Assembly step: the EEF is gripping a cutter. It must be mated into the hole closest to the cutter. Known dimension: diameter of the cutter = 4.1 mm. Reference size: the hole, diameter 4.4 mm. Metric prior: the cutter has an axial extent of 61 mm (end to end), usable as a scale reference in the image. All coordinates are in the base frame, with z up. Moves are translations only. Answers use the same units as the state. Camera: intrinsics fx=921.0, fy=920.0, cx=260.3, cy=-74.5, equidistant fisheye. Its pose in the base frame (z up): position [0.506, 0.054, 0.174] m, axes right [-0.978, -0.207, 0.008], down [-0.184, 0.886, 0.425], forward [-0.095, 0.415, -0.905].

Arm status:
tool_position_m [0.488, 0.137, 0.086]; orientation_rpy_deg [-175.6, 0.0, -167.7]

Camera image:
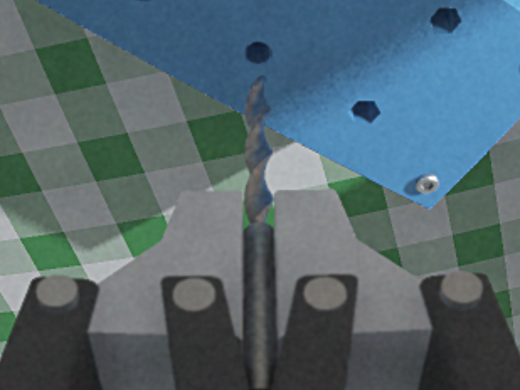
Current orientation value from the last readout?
[-175.6, 0.0, -167.7]

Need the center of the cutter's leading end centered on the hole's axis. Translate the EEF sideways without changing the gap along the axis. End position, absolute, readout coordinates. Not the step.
[0.488, 0.137, 0.086]
